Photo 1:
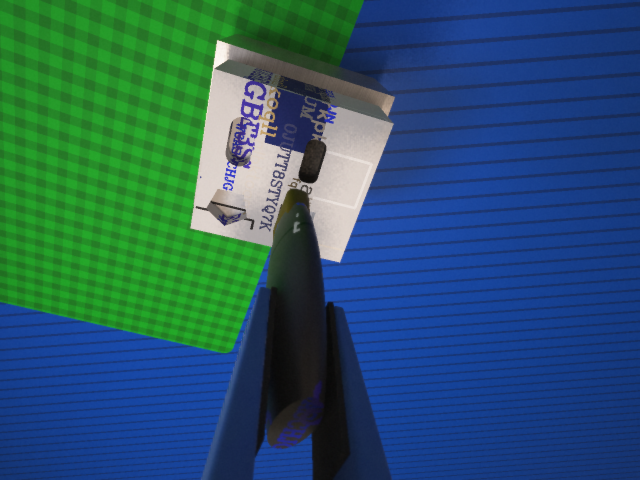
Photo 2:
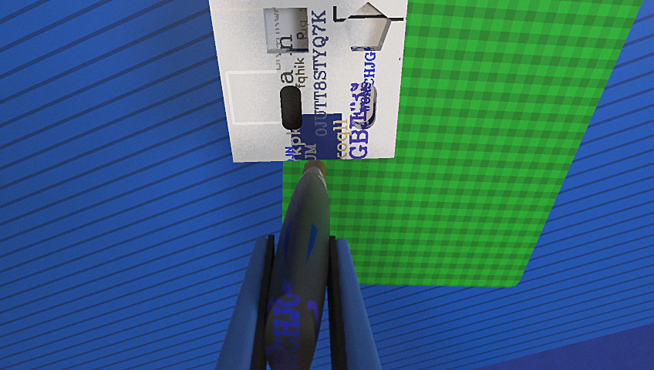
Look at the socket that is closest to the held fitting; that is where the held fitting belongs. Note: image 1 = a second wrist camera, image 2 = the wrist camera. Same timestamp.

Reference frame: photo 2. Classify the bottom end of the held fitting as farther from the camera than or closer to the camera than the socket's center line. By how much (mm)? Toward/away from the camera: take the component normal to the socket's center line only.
Farther, 2.4 mm
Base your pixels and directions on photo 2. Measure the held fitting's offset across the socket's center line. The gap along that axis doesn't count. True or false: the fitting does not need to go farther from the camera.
True
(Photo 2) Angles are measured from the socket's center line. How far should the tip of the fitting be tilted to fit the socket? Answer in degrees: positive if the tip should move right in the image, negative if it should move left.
-5°
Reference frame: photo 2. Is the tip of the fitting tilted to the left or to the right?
The tip is tilted to the right.
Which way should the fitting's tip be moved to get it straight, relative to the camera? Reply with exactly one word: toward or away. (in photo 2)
toward
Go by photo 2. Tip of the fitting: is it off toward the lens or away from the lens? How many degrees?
Away from the lens, 8°
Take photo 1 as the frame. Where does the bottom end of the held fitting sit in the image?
(290, 212)
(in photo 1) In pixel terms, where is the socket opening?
(312, 162)
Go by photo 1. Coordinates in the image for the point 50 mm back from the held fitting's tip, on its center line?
(293, 354)
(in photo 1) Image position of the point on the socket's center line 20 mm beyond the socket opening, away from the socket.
(313, 178)
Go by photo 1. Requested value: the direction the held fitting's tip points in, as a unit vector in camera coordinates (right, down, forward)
[-0.07, -0.64, 0.76]
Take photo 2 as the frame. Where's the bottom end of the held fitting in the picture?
(314, 186)
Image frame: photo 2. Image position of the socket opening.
(291, 108)
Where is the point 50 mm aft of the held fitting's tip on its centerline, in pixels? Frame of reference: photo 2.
(298, 286)
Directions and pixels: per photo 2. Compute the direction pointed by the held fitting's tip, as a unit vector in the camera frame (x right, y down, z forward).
[0.03, -0.39, 0.92]
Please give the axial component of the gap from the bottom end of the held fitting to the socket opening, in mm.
62.2 mm
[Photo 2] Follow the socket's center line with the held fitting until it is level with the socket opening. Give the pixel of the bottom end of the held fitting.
(312, 114)
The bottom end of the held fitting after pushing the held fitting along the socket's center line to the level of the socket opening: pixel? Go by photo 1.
(293, 149)
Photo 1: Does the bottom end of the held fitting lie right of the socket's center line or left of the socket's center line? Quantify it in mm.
Left, 8.2 mm
